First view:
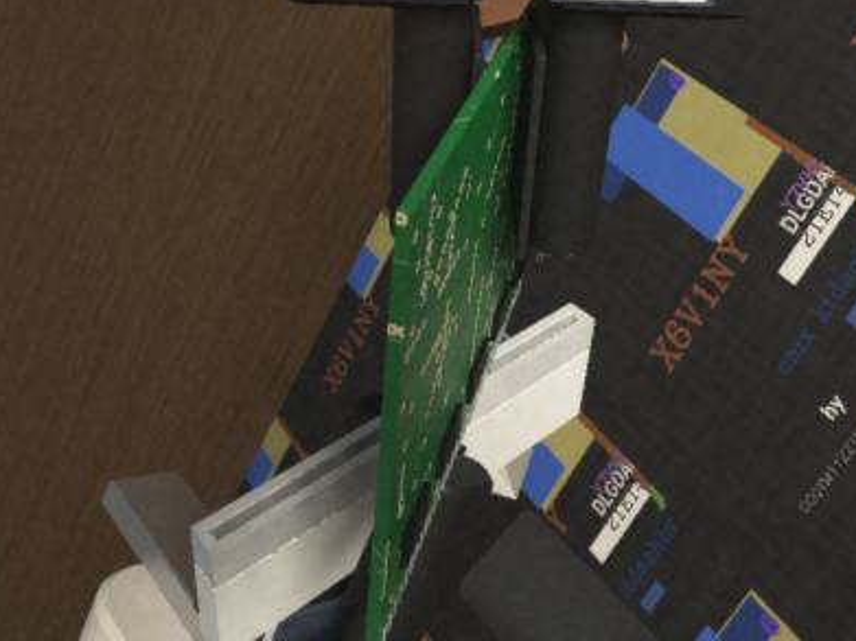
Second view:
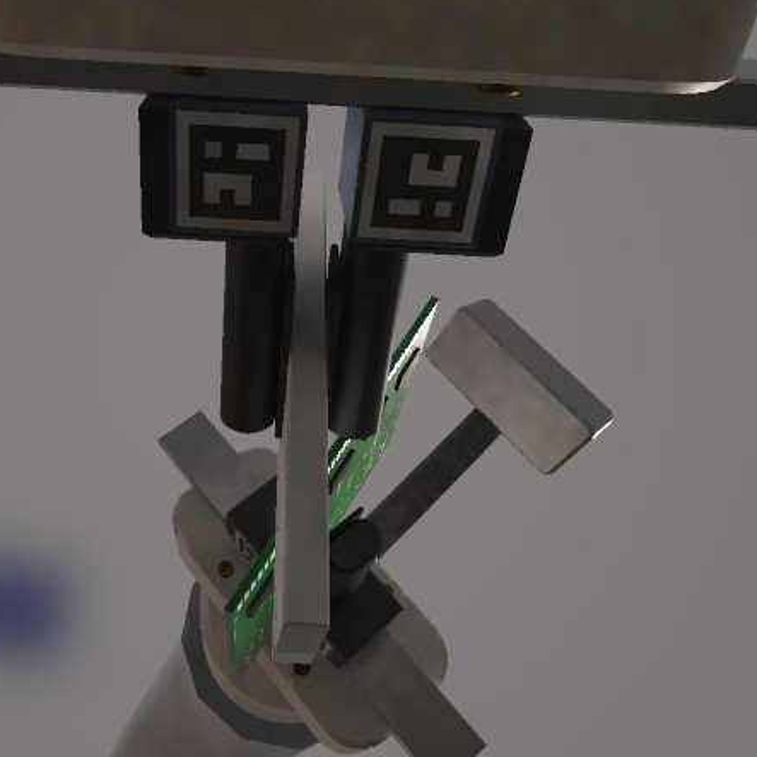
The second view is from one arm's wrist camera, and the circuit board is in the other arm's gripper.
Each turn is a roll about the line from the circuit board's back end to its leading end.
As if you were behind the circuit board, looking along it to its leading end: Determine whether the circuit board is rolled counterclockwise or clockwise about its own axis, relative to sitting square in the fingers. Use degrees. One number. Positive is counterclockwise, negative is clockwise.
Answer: -17
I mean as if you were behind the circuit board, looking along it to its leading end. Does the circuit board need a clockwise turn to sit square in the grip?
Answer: No
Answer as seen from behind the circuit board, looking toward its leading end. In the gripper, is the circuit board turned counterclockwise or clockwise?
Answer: Clockwise
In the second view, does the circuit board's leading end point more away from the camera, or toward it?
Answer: Toward
